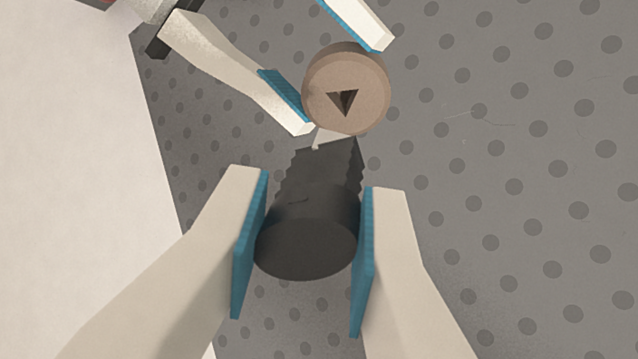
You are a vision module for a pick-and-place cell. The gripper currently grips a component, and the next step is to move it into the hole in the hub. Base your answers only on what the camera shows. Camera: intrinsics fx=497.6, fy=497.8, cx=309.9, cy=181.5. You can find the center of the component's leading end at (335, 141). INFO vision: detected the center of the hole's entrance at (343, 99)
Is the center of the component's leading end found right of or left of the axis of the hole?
Left
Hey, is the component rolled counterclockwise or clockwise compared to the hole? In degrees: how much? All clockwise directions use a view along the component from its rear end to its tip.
Clockwise, 21°
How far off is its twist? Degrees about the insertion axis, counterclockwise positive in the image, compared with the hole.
-21
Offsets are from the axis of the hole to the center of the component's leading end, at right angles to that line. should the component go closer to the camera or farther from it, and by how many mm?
farther from the camera, 1.6 mm
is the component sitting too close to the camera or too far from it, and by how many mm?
too close to the camera, 1.6 mm
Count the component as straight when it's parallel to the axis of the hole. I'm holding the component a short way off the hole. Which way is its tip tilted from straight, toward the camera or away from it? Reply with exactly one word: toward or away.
away
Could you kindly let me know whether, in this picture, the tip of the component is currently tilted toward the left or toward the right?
The tip is tilted toward the right.
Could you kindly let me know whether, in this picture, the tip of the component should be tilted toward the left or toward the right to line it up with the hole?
The tip should be tilted toward the left.
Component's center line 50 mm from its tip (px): (311, 222)
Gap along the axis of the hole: 38.4 mm
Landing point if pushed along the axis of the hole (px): (340, 95)
